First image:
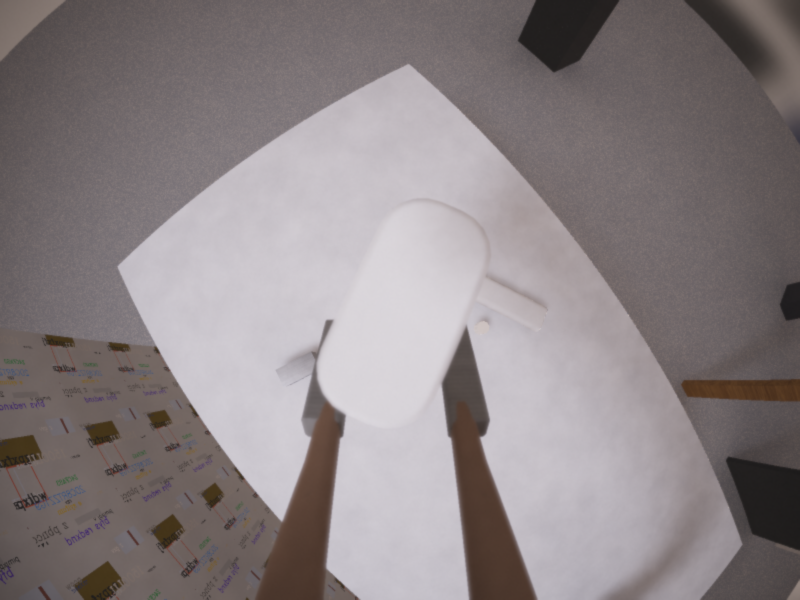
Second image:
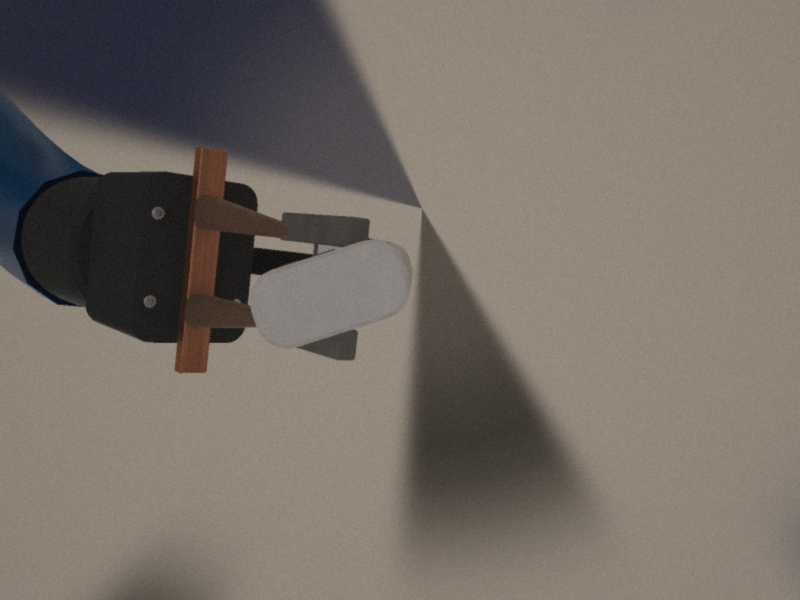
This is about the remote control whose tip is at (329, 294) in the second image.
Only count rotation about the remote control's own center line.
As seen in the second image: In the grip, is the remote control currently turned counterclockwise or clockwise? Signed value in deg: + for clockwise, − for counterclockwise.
-23.9

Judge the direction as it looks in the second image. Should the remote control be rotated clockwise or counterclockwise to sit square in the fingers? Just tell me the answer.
Clockwise

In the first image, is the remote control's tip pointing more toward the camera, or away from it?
Away
